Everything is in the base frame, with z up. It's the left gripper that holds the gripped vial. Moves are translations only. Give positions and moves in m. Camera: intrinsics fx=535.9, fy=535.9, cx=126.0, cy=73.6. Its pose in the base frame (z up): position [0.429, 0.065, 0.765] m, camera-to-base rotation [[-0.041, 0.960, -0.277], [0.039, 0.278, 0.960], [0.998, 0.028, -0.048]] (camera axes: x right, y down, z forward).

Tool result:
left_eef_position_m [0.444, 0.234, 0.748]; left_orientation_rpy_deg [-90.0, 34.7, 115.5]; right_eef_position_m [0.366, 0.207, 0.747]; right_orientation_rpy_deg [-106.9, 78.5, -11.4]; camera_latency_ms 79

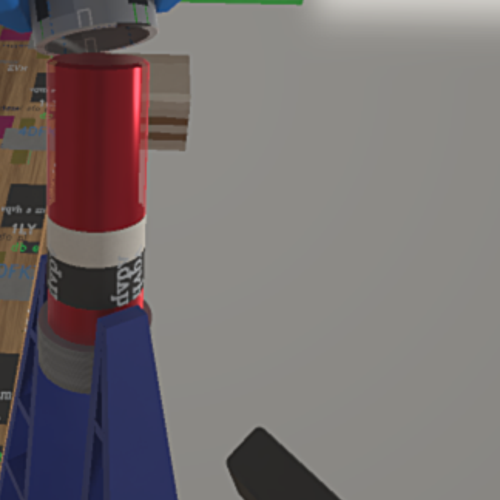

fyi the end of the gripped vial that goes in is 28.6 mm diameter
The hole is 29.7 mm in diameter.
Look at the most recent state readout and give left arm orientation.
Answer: [-90.0, 34.7, 115.5]
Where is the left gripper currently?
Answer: [0.444, 0.234, 0.748]
